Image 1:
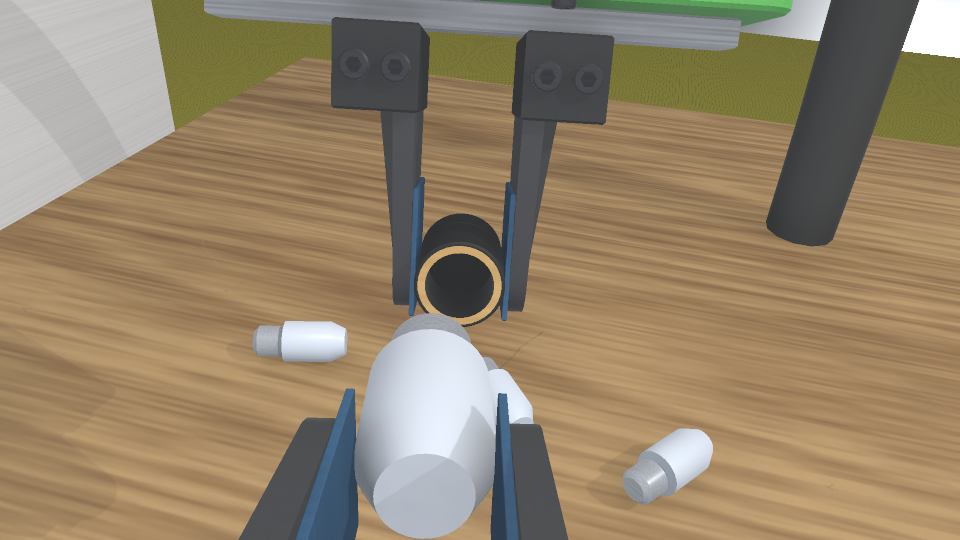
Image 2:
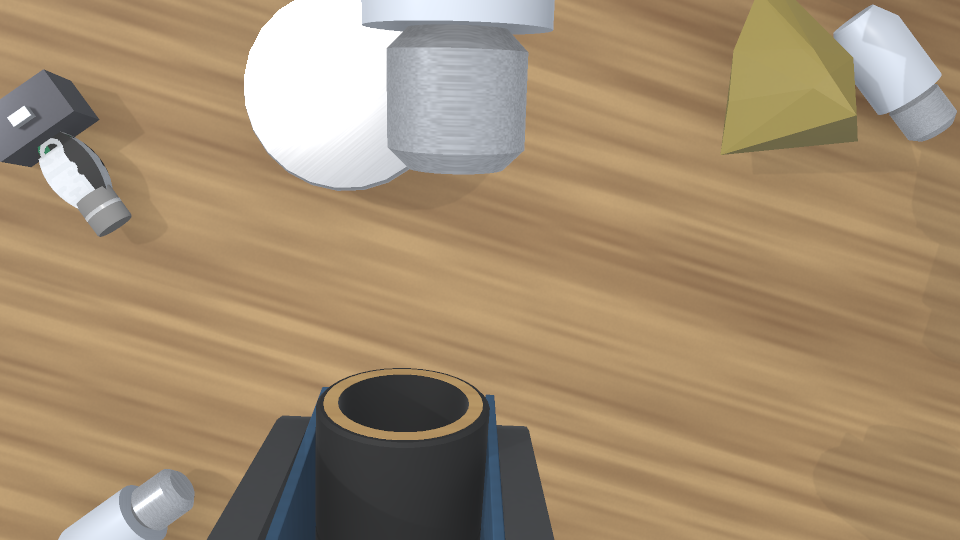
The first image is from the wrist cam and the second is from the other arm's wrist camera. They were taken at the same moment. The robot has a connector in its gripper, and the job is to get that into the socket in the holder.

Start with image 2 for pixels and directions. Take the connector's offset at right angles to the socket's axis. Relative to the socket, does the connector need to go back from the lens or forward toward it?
Forward toward the lens, 1.4 mm.
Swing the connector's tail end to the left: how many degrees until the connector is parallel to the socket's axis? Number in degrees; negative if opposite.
-2
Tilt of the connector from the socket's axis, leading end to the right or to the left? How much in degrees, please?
right, 2°
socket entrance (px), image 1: (459, 286)
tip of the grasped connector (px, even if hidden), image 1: (431, 345)
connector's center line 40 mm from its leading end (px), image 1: (425, 485)
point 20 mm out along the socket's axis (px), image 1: (457, 324)
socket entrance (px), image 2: (404, 401)
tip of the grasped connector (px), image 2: (455, 168)
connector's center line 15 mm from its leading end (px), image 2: (458, 17)
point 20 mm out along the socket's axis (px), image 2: (410, 228)
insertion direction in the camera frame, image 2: [-0.06, 0.96, 0.27]
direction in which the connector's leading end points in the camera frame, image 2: [-0.03, 0.96, 0.27]
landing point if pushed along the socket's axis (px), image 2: (443, 396)
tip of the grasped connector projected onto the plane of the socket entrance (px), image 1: (438, 291)
